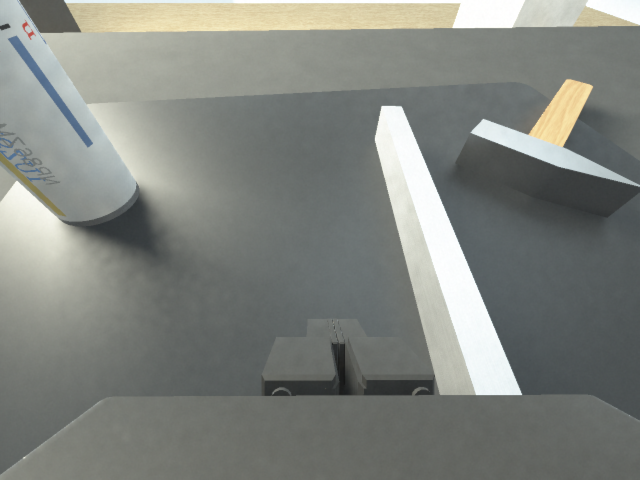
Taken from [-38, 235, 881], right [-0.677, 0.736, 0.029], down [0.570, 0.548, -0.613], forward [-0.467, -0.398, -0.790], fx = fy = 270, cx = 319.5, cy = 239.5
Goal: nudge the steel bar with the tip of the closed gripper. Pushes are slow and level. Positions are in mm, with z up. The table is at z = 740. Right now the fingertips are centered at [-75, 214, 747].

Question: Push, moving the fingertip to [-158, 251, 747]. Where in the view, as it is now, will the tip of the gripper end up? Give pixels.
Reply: [475, 279]

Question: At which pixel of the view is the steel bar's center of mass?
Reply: [420, 223]

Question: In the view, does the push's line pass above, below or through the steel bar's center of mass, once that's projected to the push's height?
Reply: Below it

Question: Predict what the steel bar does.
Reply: It slides, and turns counterclockwise by about 25° (seen from above).

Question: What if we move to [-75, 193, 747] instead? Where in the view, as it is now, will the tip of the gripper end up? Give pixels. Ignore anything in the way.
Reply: [301, 313]
